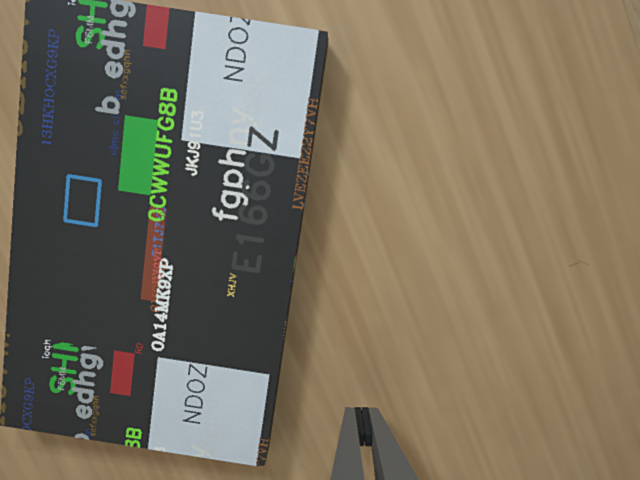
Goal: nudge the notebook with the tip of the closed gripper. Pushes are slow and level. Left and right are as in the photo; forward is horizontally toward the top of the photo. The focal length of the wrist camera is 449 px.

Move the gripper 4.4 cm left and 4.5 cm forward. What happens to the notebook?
It slides along with almost no turn.

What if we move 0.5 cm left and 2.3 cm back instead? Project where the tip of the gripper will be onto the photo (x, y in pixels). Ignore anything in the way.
[345, 479]

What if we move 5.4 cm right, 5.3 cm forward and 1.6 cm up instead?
[571, 255]
